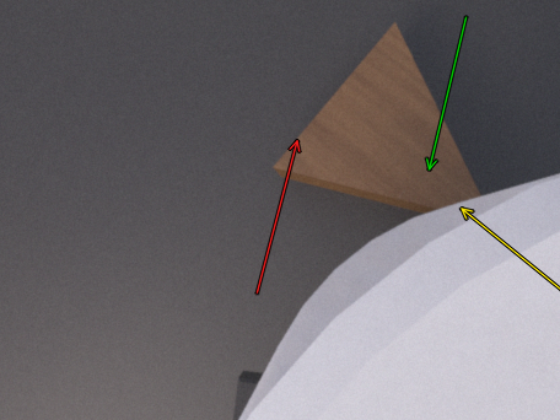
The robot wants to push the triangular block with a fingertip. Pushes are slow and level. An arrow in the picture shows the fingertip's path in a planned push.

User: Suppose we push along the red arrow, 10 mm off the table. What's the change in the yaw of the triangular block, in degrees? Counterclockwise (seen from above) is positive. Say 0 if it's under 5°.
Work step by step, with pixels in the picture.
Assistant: The push goes from (257, 293) to (297, 140).
In the picture, it goes mostly up.
The center of mass is at (383, 143).
The push's line passes left of the center of mass.
Pushing up, left of the center of mass, turns it clockwise.
Answer: -29
